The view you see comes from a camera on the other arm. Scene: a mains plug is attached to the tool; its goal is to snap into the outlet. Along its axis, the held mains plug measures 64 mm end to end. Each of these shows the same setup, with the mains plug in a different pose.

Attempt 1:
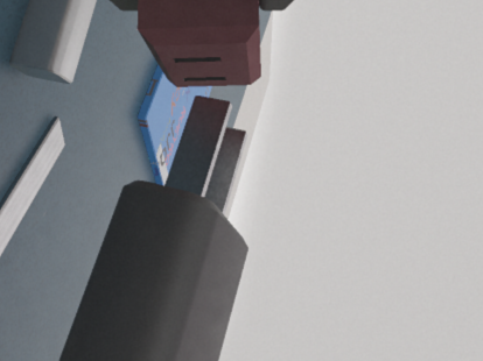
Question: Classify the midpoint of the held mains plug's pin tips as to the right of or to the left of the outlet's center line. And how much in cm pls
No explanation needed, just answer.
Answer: 0.36 cm right

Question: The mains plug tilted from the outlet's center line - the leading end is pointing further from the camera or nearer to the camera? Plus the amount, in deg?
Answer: 9° further

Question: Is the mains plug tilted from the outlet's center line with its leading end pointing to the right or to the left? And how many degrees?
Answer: 18° right

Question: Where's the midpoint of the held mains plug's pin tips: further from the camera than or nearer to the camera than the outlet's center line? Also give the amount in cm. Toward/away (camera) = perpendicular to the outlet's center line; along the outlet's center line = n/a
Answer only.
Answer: 0.73 cm further

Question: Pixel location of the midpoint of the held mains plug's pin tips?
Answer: [223, 114]

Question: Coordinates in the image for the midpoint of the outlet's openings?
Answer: [201, 69]

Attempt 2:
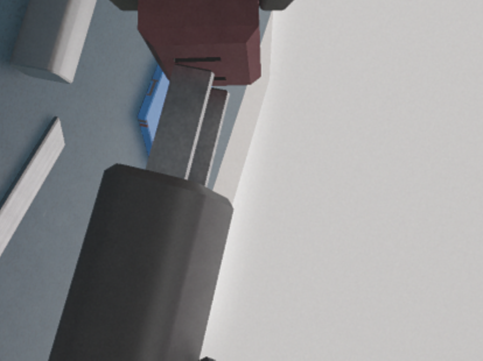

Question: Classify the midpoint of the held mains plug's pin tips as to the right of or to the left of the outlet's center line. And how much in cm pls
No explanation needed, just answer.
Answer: 0.04 cm right

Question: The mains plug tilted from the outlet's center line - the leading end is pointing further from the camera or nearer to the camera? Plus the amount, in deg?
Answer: 2° nearer

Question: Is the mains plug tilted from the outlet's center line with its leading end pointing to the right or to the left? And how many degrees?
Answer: 15° right

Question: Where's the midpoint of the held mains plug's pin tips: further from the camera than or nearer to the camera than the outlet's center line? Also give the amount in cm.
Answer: 0.02 cm further

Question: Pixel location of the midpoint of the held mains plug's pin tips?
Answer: [203, 78]

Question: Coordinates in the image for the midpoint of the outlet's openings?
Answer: [201, 69]

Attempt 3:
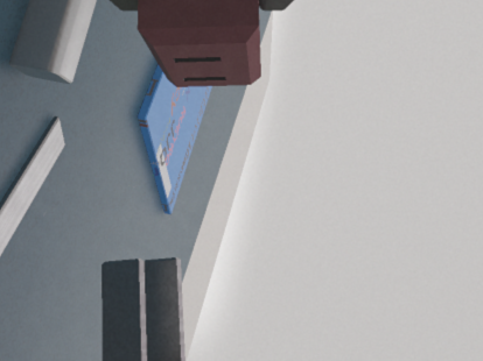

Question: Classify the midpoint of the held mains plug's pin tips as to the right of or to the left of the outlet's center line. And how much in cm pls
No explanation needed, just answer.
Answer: 0.90 cm left

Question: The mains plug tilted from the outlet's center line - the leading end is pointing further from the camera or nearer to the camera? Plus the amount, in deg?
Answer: 2° further

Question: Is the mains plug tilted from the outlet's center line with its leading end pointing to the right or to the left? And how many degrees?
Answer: 3° left

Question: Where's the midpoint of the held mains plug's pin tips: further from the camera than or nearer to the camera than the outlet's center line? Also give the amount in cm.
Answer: 0.47 cm further

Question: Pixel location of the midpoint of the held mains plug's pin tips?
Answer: [143, 259]

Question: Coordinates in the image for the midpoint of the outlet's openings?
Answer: [201, 69]

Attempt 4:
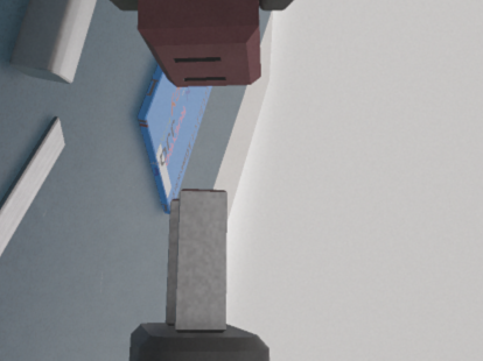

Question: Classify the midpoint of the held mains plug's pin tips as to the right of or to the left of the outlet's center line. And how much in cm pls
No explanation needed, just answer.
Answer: 0.07 cm left

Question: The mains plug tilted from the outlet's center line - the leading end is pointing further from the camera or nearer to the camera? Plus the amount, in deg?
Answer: 2° further

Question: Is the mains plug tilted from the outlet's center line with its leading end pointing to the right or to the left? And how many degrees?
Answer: 2° right

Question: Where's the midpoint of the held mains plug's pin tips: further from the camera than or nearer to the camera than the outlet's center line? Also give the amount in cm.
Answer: 0.92 cm nearer

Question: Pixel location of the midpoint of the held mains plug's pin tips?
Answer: [197, 194]

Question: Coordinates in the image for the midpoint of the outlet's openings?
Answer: [201, 69]

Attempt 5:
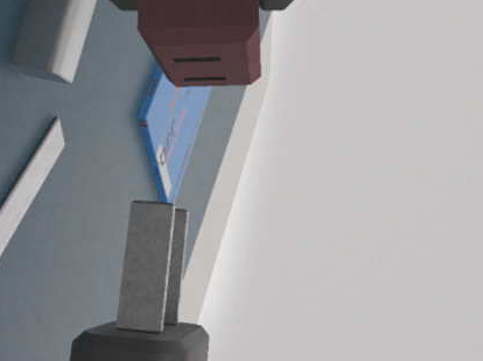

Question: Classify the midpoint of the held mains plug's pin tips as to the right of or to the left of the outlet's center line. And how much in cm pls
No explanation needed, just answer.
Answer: 0.62 cm left

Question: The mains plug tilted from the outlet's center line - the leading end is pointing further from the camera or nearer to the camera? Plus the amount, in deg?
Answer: 0°

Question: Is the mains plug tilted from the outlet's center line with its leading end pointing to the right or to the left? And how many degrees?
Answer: 6° right

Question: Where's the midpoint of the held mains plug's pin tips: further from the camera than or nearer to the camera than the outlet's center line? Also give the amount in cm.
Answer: 0.04 cm further

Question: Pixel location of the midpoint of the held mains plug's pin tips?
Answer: [161, 205]

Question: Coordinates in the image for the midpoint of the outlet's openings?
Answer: [201, 69]

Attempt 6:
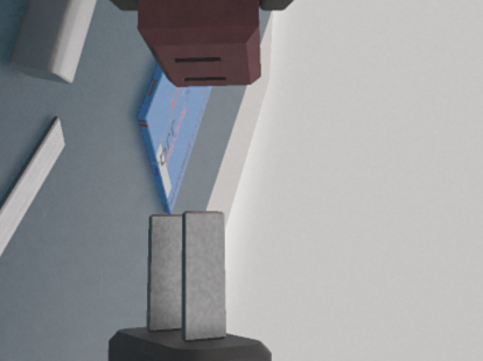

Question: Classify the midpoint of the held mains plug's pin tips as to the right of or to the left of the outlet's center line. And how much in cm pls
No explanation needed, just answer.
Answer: 0.26 cm left

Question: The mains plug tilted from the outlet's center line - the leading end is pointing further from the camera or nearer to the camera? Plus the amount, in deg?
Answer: 1° nearer

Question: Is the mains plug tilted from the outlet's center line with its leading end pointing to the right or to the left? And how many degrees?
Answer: 0°

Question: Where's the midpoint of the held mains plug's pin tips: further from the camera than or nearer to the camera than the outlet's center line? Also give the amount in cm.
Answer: 0.11 cm further

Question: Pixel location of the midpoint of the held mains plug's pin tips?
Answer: [185, 212]

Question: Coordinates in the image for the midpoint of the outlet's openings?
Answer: [201, 69]

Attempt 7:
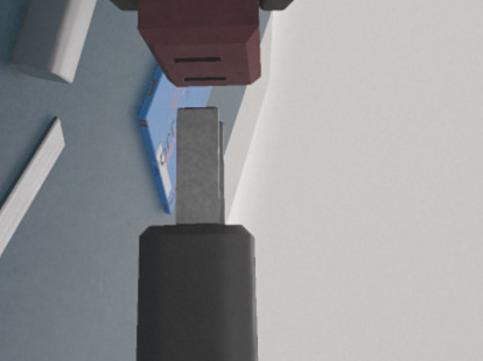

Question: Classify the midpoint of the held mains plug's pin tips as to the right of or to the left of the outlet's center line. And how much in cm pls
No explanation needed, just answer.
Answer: 0.00 cm

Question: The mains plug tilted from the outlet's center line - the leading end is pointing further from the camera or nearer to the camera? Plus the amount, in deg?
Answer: 0°

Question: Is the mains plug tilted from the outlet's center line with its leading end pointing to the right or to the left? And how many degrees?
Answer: 0°

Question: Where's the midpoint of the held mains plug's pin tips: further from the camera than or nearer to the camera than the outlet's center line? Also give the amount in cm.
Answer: 0.00 cm

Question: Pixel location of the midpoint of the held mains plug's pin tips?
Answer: [201, 115]

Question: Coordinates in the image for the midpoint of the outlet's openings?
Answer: [201, 69]

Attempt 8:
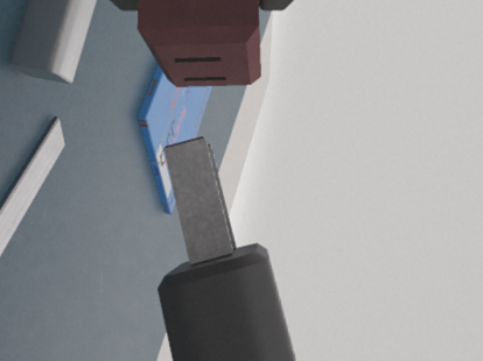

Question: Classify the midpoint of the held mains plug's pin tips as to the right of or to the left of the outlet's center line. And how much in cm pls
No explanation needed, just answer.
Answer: 0.21 cm left

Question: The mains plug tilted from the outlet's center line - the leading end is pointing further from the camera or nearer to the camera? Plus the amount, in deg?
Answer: 2° nearer

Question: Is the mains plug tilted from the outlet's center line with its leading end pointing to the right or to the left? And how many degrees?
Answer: 14° left

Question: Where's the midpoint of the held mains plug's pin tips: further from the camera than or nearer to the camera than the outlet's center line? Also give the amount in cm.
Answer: 0.08 cm nearer

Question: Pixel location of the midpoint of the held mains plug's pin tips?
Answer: [188, 144]

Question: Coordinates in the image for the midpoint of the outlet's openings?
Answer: [201, 69]
